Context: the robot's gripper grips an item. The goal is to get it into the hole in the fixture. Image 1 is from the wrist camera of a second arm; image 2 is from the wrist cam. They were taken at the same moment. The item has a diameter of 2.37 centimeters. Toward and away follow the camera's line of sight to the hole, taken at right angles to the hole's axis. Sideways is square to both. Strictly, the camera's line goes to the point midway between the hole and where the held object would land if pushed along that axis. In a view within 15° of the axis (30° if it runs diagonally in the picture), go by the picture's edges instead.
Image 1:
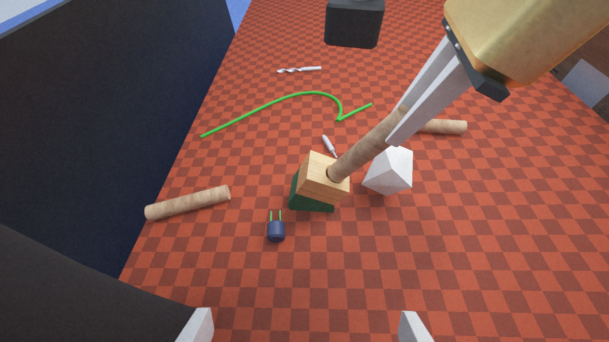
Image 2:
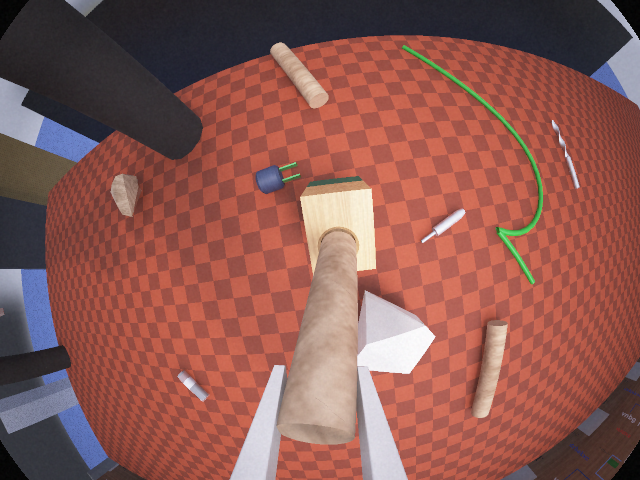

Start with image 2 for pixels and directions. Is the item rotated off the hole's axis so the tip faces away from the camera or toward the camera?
toward
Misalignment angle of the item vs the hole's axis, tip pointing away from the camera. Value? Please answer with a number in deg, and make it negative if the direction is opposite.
-5
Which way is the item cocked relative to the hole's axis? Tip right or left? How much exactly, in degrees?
right, 4 degrees
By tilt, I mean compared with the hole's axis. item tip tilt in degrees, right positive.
4
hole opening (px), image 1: [335, 174]
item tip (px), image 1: [335, 173]
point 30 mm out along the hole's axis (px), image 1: [347, 160]
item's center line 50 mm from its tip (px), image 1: [360, 154]
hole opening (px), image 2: [338, 246]
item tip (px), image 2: [338, 247]
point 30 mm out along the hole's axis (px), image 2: [339, 268]
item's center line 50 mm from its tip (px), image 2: [333, 297]
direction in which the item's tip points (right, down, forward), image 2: [0.12, -0.45, 0.88]
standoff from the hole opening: 1.5 mm
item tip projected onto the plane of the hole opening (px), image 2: [338, 246]
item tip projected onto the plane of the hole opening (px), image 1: [335, 174]
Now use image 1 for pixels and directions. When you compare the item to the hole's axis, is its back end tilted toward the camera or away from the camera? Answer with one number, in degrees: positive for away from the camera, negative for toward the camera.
-2
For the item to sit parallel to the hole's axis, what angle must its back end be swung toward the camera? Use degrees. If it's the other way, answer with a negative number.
-2
